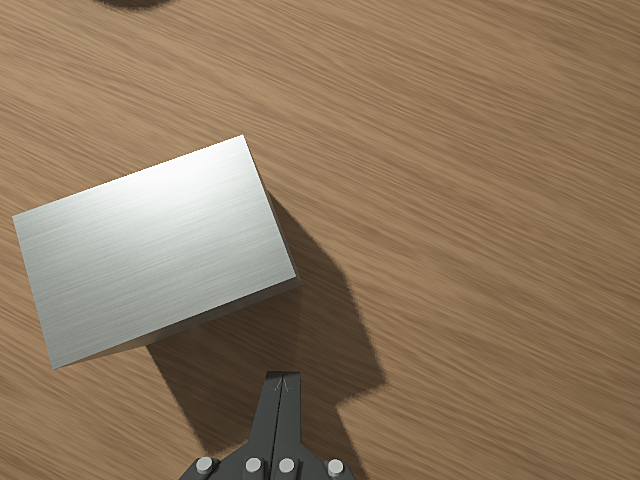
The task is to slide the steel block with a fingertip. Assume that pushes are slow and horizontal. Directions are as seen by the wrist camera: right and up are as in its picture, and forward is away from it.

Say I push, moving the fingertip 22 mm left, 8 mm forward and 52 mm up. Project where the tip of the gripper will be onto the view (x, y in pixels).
[237, 263]

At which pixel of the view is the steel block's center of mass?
[186, 257]

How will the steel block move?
It slides, and turns counterclockwise by about 20° (seen from above).

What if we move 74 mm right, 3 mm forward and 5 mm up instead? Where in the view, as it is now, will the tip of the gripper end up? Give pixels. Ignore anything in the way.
[452, 372]
